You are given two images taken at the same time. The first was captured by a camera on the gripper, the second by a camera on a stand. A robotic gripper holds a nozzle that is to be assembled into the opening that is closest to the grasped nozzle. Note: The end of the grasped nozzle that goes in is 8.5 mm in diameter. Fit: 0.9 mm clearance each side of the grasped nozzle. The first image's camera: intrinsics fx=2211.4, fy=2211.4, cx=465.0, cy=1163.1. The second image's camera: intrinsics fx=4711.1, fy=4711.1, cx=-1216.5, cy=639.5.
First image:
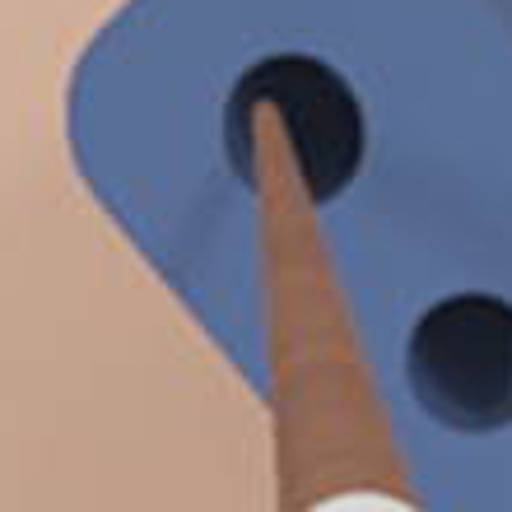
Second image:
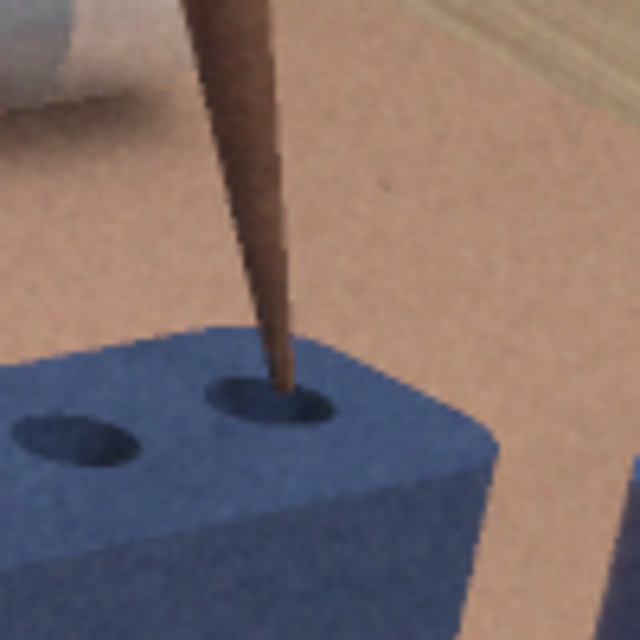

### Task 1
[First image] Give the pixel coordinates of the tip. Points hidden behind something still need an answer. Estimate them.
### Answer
(265, 114)
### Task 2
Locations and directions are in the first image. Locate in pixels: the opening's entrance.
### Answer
(293, 132)
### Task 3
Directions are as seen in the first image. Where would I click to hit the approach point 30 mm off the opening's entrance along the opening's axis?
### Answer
(223, 210)
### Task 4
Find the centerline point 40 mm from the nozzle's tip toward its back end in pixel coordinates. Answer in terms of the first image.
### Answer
(330, 428)
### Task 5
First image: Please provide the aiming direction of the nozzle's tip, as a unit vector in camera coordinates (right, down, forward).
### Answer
[-0.15, -0.76, 0.63]
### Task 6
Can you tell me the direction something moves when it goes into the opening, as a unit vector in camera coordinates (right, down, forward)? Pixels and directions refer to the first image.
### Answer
[0.08, -0.54, 0.84]
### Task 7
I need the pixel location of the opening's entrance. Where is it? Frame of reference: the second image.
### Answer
(269, 401)
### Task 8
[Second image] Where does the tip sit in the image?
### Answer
(284, 388)
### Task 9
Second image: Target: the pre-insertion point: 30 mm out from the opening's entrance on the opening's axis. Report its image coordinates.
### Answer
(338, 44)
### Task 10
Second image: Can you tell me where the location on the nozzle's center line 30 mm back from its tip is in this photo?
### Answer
(237, 74)
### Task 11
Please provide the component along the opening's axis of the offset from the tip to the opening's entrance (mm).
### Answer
0.5 mm
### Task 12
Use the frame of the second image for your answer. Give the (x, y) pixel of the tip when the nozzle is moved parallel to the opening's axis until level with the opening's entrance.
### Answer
(283, 394)
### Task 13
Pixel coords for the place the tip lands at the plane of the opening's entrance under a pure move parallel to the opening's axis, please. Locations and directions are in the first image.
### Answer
(266, 113)
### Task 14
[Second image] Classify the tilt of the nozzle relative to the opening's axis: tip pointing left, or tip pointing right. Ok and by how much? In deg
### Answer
Right, 15 degrees
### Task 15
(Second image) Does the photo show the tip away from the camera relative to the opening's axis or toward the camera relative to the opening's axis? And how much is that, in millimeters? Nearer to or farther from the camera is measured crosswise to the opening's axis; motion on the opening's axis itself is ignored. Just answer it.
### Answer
Away, 2.0 mm
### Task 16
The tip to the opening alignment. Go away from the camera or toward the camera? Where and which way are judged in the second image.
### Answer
Toward
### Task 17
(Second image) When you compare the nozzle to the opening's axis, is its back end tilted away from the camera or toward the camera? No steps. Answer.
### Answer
Toward
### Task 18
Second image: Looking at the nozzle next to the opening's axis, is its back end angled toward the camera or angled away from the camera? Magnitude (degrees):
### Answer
Toward, 16 degrees
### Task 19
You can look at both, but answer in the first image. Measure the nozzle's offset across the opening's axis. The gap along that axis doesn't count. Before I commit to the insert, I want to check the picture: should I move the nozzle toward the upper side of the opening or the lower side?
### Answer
Move it toward the lower side in the picture.
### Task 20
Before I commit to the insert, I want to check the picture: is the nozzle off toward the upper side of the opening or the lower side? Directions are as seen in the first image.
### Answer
It's off toward the upper side in the picture.
